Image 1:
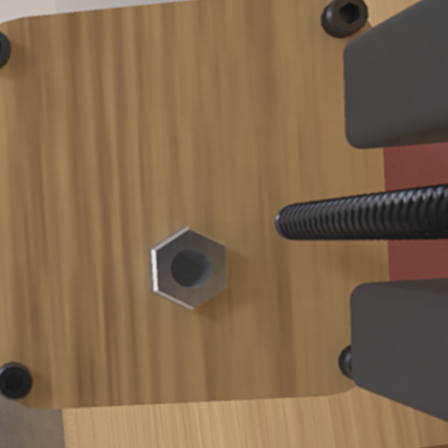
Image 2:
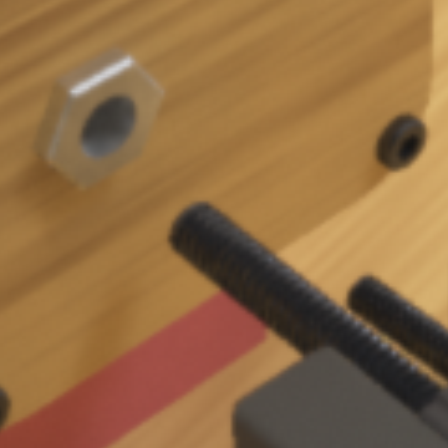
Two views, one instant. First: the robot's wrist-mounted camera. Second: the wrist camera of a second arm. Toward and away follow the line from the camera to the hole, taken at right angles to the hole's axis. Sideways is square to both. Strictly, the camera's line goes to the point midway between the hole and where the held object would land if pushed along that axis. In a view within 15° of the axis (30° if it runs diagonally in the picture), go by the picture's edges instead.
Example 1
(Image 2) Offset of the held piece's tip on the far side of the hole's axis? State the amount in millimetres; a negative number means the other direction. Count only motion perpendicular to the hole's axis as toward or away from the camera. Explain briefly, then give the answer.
Image 2: tip at (190, 226), hole at (109, 126)
Image 1: tip at (293, 222), hole at (191, 268)
Let g be the gap along the axis, d the offset away from image 2's camera, and s the offset downward in image 2
s ≈ 2.8 mm
In image 2 it looks 12.1 mm out along the axis: 0.78 g + 0.63 d - 0.01 s = 12.1
In image 1 it looks -7.8 mm across the axis (down is positive): -0.63 d + 0.78 s = -7.8
Solving: g = 2.7 mm, d = 15.8 mm
So: +15.8
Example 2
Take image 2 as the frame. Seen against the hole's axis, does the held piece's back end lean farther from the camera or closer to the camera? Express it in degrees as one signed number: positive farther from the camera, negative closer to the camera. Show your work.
If it were straight, the held piece would be seen about 55° from end-on
It's seen about 52° from end-on
Its back end leans 55 - 52 = 3° closer to the camera, so its tip points farther from the camera
So: -3
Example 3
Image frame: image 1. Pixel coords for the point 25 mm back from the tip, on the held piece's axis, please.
(427, 212)
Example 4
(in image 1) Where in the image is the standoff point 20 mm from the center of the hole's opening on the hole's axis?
(256, 270)
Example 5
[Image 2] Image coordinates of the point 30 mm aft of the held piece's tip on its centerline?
(401, 395)
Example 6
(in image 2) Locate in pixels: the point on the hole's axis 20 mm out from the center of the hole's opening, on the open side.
(253, 235)
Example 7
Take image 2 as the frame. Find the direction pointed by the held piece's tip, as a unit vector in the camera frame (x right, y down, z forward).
[-0.64, -0.46, 0.61]
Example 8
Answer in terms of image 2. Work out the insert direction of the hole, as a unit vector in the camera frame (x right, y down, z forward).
[-0.67, -0.47, 0.58]
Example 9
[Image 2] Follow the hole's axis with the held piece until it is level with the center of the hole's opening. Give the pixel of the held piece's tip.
(172, 211)
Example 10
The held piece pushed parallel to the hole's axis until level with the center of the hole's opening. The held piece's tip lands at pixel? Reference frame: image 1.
(282, 223)
